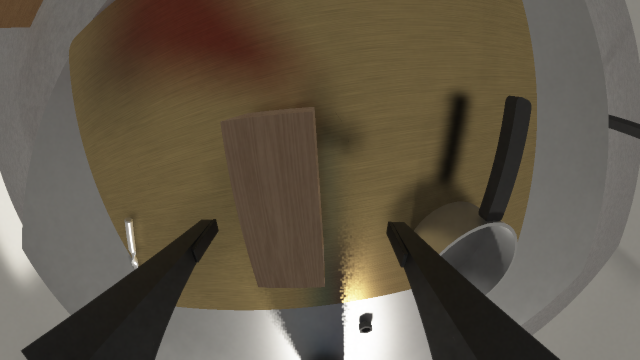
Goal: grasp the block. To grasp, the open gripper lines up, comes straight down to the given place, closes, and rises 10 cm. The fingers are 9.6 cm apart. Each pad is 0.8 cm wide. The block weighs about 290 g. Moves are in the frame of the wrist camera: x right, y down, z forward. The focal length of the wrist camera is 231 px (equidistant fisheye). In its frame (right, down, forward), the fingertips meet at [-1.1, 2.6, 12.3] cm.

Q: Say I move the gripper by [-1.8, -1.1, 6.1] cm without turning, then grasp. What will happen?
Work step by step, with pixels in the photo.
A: Open fingertips: [228, 197] and [344, 198]
Their height above the table: 3.0 cm
Way in: clear.
The fingers overlap it by 2.9 cm from their tips.
Width at the pads: 5.8 cm
Once gripped, the pads press on it head-on.
Weight: about 290 g
Center of mass: [283, 200], 0.3 cm horizontally from the middle of where it's gripped
The pads can hold that.
Answer: It's held firmly, and lifts cleanly.

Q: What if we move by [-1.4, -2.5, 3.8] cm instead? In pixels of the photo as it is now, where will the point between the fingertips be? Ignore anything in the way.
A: [284, 181]

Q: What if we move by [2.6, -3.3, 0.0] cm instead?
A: [348, 166]

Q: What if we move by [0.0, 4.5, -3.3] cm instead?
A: [296, 333]

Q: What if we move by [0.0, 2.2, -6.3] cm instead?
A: [284, 335]
